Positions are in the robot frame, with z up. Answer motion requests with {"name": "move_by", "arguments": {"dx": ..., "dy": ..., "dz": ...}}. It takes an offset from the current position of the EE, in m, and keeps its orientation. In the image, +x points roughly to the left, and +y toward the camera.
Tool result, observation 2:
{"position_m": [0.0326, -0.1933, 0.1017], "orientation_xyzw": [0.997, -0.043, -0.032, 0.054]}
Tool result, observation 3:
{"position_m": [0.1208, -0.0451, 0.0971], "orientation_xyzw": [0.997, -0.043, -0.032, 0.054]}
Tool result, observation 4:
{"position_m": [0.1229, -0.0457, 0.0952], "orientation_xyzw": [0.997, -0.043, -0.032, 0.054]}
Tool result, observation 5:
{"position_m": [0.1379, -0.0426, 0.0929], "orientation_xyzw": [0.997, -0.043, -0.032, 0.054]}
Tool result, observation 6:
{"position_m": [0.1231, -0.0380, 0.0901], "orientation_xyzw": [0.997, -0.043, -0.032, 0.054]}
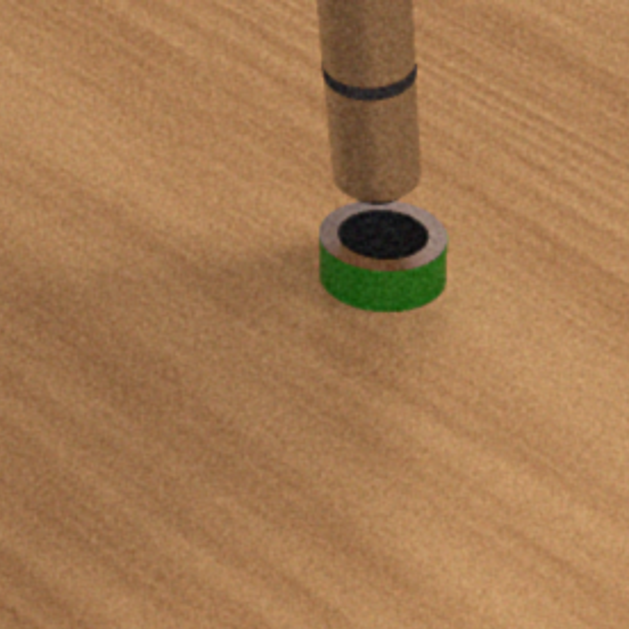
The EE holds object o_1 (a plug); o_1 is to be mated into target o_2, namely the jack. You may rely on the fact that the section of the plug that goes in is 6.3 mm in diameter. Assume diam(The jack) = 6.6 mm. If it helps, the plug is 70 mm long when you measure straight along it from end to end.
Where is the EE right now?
[0.1231, -0.0380, 0.0901]
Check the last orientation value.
[0.997, -0.043, -0.032, 0.054]
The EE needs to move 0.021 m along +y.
{"name": "move_by", "arguments": {"dx": 0.0000, "dy": 0.0210, "dz": 0.0000}}
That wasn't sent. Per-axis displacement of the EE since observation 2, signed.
[0.0905, 0.1553, -0.0116]
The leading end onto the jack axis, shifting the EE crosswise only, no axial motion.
{"name": "move_by", "arguments": {"dx": -0.0003, "dy": 0.0024, "dz": 0.0000}}
